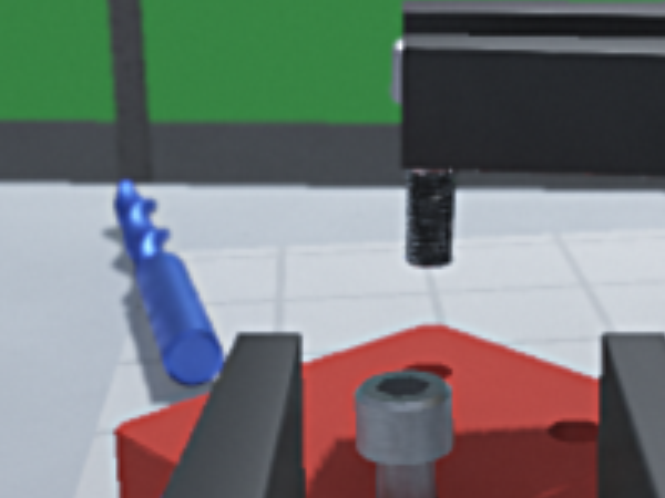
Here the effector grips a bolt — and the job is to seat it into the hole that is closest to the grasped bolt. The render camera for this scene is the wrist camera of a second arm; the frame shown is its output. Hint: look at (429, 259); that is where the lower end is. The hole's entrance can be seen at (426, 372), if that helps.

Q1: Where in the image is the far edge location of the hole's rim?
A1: (425, 362)
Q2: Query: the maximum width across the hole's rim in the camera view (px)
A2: 53
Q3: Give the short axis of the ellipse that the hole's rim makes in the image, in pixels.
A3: 19
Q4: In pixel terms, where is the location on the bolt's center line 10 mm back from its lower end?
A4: (430, 200)
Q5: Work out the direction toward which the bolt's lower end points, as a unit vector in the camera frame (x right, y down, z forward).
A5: [-0.02, 0.94, 0.34]
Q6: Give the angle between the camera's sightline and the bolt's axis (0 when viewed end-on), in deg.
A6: 65
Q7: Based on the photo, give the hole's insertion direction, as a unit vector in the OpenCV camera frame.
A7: [0.03, 0.98, 0.21]
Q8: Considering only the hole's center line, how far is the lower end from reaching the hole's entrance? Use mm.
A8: 18.5 mm
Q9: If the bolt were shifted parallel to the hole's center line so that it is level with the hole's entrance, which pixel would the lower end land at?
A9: (432, 372)
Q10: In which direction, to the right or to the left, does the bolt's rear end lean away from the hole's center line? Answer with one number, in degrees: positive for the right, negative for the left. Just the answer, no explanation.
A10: 2
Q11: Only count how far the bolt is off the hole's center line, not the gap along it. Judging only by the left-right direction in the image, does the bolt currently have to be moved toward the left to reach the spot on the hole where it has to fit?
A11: Yes
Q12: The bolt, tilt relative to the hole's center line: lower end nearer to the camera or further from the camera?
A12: further
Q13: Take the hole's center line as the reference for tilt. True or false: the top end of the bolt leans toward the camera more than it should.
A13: True
